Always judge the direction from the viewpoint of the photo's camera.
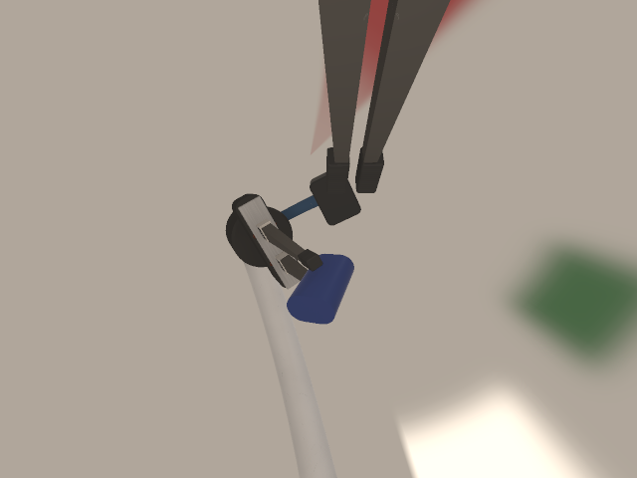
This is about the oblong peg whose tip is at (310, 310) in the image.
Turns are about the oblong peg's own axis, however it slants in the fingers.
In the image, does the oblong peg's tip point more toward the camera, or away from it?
Toward

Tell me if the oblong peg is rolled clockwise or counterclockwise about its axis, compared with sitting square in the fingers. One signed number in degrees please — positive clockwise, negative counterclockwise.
19

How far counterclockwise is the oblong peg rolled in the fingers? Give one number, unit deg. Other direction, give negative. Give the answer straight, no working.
-19
